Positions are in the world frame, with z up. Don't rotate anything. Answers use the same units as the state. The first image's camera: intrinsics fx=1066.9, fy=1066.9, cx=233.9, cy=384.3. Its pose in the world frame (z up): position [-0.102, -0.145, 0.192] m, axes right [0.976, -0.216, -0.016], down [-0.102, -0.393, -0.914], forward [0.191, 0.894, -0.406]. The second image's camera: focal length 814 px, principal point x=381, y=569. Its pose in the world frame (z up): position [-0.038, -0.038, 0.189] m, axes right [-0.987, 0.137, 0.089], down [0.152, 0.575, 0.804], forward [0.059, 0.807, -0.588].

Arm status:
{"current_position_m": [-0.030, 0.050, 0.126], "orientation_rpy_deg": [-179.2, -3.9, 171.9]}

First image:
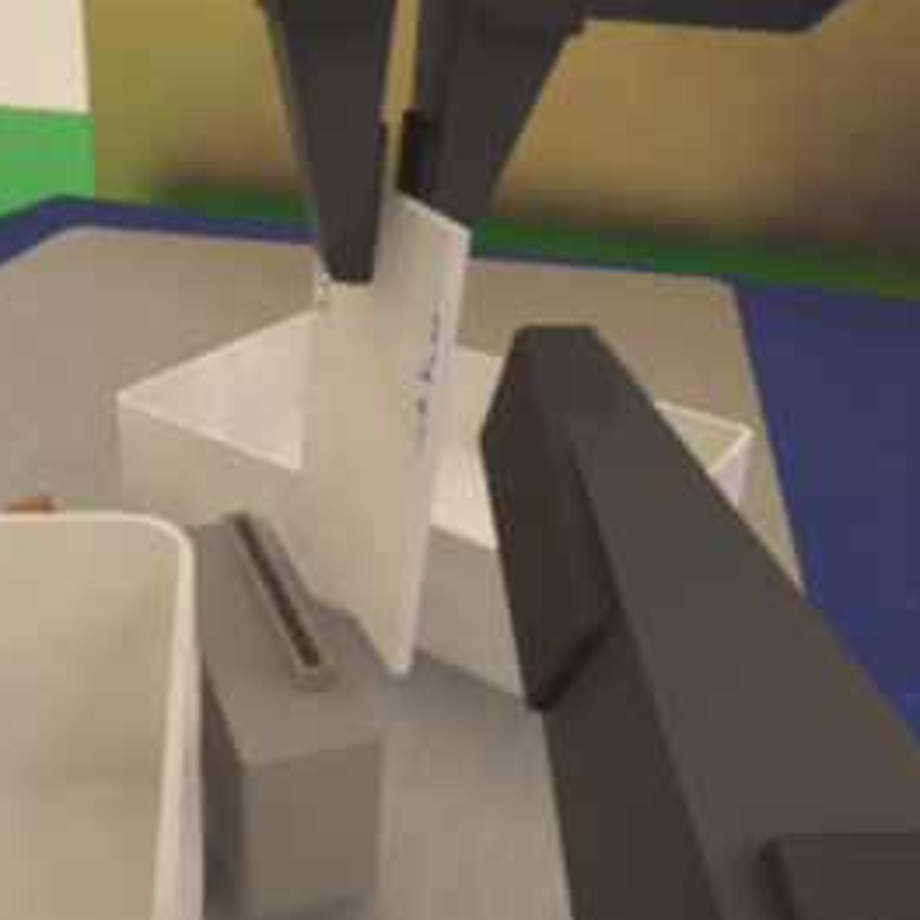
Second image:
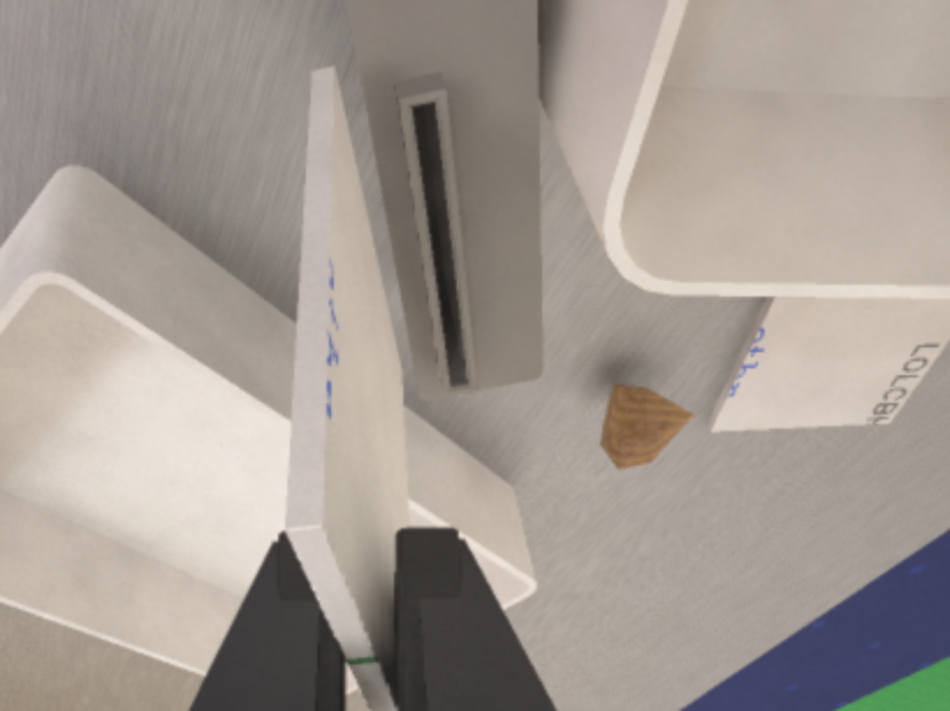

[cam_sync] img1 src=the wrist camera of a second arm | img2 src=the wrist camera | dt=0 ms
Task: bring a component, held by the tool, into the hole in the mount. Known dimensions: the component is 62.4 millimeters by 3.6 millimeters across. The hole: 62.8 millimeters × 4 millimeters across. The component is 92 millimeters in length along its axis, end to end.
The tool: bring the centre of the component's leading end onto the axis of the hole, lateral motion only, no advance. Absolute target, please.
[-0.045, 0.060, 0.126]
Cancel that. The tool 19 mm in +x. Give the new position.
[-0.011, 0.050, 0.126]
